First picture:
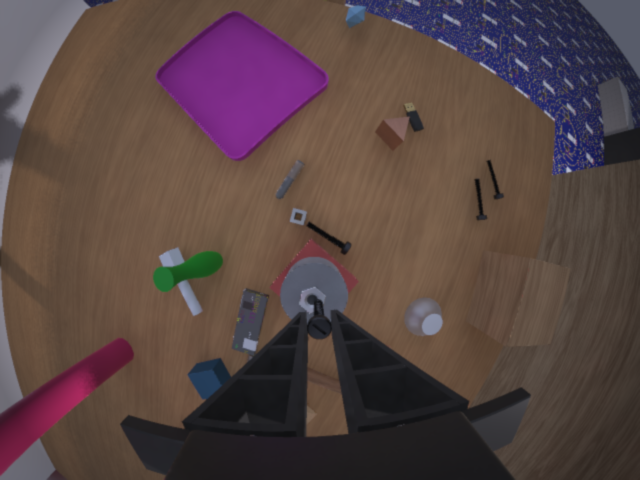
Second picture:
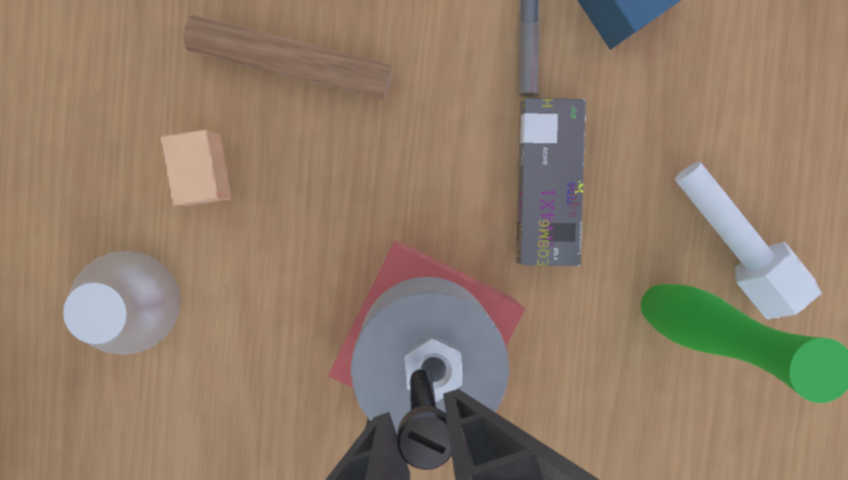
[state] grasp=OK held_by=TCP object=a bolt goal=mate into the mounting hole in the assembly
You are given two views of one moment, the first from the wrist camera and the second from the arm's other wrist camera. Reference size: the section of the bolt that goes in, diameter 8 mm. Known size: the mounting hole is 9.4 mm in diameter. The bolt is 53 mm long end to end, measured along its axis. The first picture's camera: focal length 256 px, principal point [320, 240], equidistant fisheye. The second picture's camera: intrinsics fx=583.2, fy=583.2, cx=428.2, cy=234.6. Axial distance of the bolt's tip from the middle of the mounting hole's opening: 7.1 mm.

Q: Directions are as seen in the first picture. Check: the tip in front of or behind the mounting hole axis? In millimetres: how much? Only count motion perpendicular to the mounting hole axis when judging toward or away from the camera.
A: Behind, 0.5 mm
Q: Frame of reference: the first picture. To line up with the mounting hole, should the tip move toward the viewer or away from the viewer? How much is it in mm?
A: Toward, 0.5 mm
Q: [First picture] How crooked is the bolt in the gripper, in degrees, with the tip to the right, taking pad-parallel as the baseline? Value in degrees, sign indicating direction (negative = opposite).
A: 0.6
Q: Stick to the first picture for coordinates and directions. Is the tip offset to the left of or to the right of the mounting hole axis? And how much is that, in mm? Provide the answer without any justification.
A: Right, 4.8 mm
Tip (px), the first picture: [318, 303]
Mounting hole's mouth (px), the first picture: [312, 300]
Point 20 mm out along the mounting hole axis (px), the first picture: [312, 308]
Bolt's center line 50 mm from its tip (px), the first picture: [319, 327]
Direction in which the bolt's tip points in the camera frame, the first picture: [-0.02, -0.05, 1.00]
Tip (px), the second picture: [420, 379]
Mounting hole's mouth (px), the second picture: [433, 371]
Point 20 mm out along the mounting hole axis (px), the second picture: [436, 388]
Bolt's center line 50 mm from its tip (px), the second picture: [426, 437]
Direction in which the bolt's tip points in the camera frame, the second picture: [-0.04, -0.06, 1.00]
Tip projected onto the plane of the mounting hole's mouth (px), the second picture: [420, 373]
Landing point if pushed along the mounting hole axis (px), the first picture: [318, 301]
